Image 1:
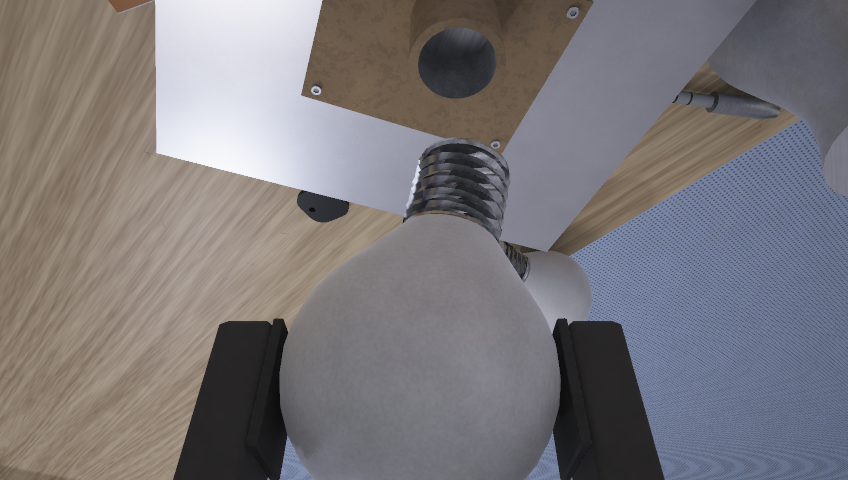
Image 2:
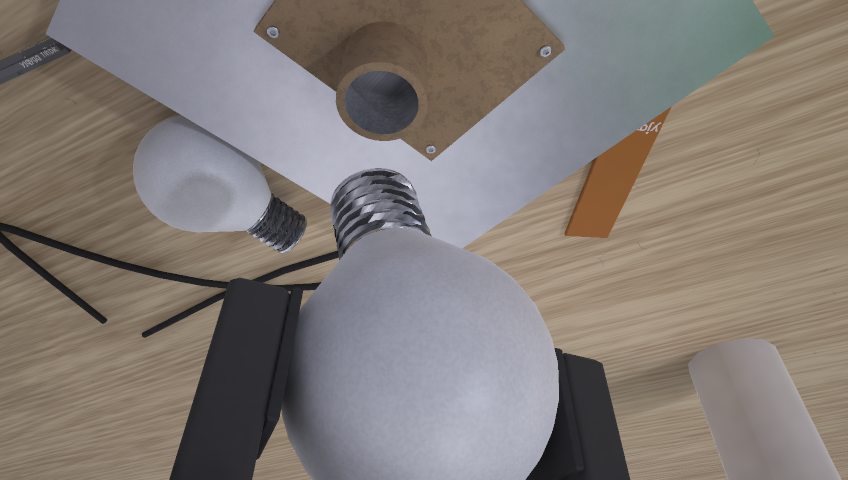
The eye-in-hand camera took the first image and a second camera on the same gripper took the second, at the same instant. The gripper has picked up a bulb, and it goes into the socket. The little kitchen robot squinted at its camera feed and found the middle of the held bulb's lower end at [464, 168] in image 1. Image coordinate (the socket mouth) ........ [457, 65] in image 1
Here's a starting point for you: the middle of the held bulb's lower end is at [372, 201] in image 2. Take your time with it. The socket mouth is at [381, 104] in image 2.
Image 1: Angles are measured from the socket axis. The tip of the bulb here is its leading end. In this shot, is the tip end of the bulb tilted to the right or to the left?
It's tilted to the right.
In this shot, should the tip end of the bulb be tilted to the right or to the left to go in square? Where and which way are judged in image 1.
It should be tilted to the left.
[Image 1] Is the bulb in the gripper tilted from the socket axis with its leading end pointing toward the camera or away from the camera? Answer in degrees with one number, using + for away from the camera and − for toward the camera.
-7
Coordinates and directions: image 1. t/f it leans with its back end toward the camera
false
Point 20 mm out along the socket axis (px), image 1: [459, 99]
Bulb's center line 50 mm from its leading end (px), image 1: [429, 332]
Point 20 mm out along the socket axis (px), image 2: [378, 138]
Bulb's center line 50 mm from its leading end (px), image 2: [409, 339]
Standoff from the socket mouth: 51.3 mm
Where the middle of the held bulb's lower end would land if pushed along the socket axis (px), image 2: [381, 101]
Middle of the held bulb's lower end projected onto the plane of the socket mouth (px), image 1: [457, 67]
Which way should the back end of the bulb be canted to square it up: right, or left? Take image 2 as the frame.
It should be canted left.
